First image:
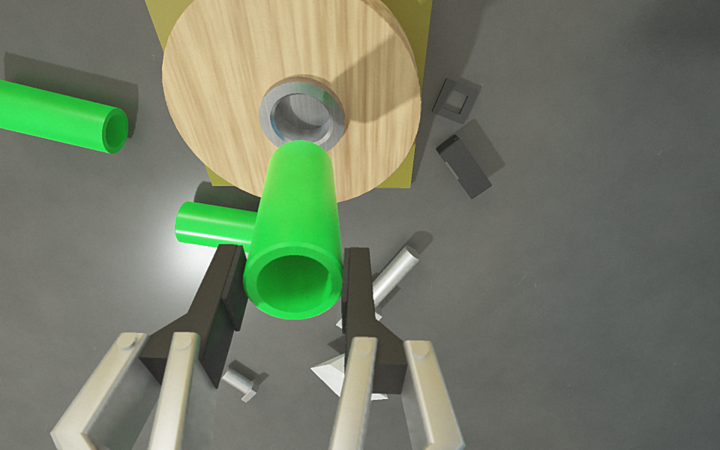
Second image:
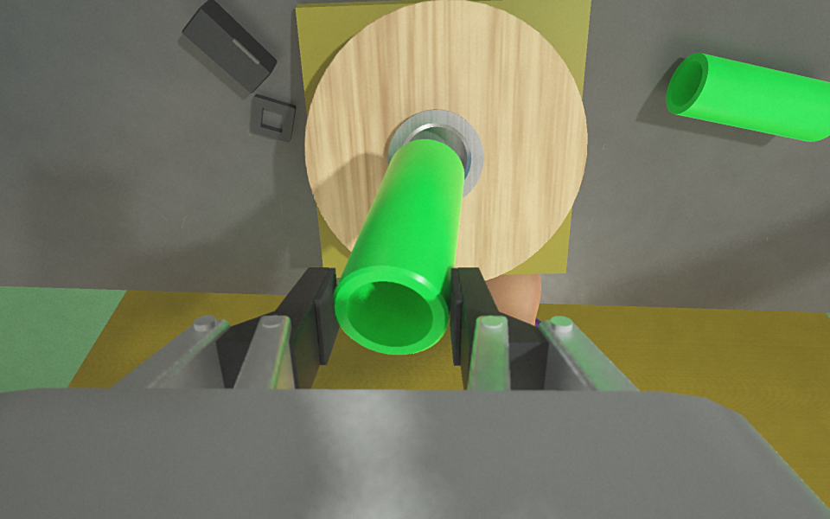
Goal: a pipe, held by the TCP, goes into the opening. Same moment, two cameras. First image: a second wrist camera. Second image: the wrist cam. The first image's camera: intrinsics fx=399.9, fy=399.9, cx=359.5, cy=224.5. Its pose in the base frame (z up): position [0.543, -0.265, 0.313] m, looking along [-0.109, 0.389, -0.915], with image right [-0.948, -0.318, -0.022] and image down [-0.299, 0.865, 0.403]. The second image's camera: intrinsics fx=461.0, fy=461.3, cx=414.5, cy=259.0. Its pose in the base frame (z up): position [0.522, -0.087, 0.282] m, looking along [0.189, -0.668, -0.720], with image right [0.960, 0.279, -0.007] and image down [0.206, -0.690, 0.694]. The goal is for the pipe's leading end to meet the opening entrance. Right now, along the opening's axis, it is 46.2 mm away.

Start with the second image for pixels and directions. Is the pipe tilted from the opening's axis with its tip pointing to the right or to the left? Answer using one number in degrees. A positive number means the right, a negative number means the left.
7
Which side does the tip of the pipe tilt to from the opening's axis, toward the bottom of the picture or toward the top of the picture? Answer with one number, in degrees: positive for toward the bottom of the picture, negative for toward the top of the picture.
-15
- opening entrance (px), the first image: [301, 122]
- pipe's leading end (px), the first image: [301, 171]
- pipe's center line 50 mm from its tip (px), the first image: [298, 220]
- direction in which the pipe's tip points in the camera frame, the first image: [-0.10, -0.53, 0.84]
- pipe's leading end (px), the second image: [426, 175]
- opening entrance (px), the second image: [435, 160]
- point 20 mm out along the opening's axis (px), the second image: [436, 166]
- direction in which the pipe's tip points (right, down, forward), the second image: [0.13, -0.58, 0.80]
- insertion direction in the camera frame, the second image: [0.02, -0.35, 0.94]
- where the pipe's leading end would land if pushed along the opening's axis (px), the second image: [425, 160]
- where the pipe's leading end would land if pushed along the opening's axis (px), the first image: [310, 122]
